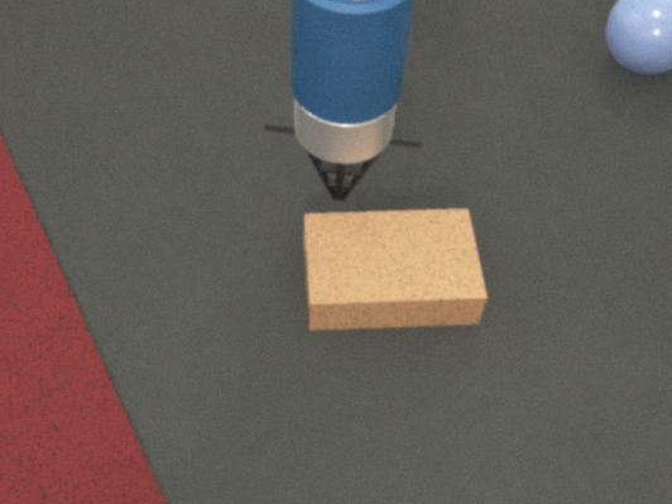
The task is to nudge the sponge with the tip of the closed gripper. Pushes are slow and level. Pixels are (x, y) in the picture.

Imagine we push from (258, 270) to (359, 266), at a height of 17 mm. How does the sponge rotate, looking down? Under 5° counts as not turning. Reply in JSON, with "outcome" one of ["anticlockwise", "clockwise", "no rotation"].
{"outcome": "no rotation"}
